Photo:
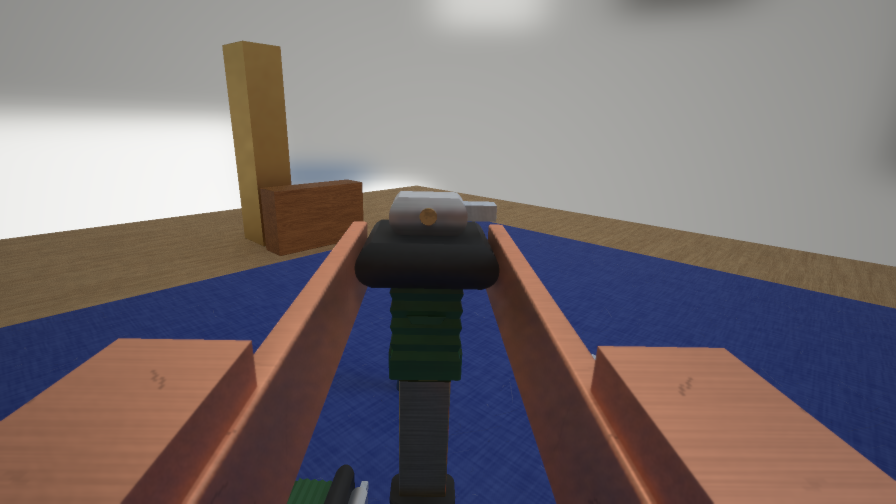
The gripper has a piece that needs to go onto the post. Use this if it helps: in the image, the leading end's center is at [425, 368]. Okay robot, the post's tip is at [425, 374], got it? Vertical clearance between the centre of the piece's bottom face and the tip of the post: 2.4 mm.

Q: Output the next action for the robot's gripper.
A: It's lined up and straight, so guide it straight on.
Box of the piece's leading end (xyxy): [388, 356, 461, 381]
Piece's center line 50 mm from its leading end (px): [428, 213]
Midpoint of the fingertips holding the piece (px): [427, 254]
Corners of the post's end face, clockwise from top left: [400, 367], [449, 368], [450, 382], [398, 381]
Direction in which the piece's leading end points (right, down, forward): [-0.03, 0.95, 0.31]
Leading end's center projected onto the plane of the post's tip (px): [425, 374]
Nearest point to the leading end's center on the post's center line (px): [425, 368]
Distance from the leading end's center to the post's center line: 0.0 mm
